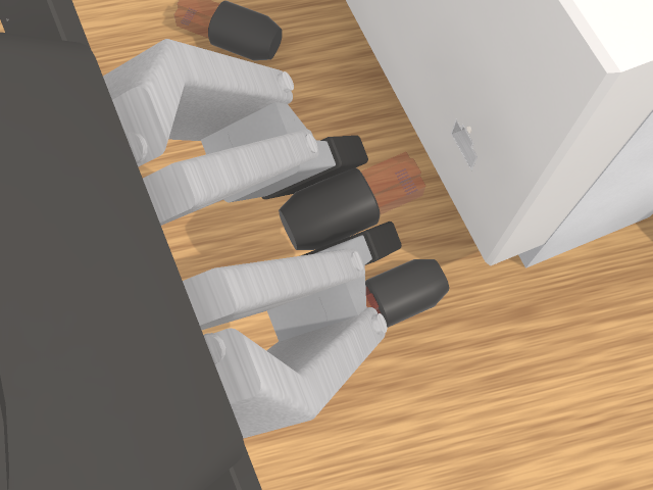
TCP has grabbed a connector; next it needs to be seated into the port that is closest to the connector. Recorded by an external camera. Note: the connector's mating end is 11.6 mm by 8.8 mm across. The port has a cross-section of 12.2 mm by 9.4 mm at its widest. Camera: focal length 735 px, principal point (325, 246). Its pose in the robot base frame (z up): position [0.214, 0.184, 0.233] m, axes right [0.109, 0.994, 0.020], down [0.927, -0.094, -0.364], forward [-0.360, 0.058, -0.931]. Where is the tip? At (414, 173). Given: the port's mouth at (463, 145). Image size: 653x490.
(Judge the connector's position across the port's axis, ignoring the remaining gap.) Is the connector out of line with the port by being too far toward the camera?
Yes
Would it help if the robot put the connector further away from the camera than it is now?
Yes
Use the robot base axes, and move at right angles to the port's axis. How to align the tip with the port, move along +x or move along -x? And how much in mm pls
2.9 mm -x
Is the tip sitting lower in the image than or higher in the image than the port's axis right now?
Lower
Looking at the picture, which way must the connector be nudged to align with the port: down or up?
Up
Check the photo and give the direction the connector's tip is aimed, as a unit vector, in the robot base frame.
[-0.34, 0.94, 0.02]
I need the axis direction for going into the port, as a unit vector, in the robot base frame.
[-0.29, 0.96, 0.00]
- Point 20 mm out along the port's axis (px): (399, 169)
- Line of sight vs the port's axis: 68°
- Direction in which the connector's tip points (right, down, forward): [0.90, -0.41, 0.16]
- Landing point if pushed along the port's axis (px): (468, 153)
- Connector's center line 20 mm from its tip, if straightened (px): (349, 198)
